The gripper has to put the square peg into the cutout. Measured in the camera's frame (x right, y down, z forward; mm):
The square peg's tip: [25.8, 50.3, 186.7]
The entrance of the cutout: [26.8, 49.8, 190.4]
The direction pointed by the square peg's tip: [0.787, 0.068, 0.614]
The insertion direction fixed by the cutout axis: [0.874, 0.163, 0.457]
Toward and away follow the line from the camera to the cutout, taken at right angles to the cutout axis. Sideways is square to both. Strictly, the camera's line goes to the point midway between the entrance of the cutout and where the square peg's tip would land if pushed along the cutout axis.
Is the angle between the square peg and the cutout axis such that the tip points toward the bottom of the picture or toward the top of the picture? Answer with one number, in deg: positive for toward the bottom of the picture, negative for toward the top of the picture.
-7
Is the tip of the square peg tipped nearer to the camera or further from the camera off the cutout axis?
Further
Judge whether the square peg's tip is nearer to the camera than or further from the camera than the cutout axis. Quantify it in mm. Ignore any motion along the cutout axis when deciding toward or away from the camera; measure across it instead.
Nearer, 3 mm
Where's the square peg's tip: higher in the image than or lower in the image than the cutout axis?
Lower
